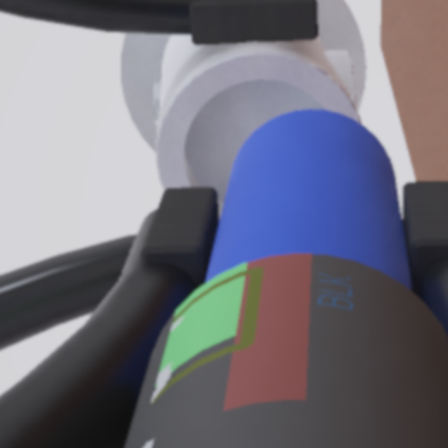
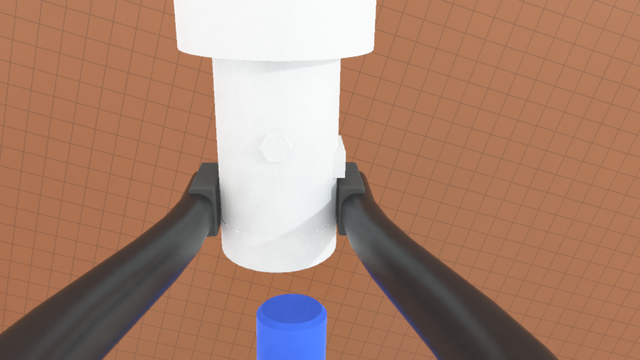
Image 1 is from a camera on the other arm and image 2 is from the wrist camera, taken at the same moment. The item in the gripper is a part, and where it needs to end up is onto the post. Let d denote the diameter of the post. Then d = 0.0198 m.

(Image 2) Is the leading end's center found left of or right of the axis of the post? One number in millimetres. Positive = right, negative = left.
-3.5
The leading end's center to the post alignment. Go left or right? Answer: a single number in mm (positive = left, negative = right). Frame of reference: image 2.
-3.5
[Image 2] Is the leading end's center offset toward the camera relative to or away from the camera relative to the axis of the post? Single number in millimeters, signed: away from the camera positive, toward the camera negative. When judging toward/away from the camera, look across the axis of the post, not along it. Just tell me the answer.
-7.4
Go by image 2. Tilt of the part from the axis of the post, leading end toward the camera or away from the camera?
Away
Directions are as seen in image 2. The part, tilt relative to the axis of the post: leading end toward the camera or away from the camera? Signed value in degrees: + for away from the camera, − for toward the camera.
7
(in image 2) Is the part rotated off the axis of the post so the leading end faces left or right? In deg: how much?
Right, 1°
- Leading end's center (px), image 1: [262, 155]
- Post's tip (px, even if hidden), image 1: [313, 185]
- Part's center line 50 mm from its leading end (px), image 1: [244, 71]
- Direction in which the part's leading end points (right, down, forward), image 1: [0.14, 0.35, -0.93]
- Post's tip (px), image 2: [291, 307]
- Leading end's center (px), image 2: [279, 243]
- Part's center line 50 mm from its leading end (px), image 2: [276, 42]
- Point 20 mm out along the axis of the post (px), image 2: [292, 241]
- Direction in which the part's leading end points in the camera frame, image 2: [-0.02, 0.93, 0.36]
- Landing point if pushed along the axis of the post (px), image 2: [279, 321]
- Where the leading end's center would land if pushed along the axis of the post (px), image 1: [252, 213]
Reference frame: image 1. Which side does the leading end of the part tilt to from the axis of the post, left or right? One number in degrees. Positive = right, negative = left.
6
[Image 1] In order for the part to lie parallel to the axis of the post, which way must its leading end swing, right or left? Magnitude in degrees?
Left, 6°
